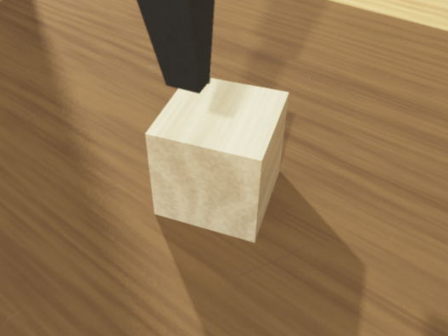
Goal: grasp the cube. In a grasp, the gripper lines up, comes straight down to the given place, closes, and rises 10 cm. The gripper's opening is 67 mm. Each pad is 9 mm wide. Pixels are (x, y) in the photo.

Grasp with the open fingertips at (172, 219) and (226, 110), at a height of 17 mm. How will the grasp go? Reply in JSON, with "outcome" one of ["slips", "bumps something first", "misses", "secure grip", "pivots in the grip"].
{"outcome": "secure grip"}
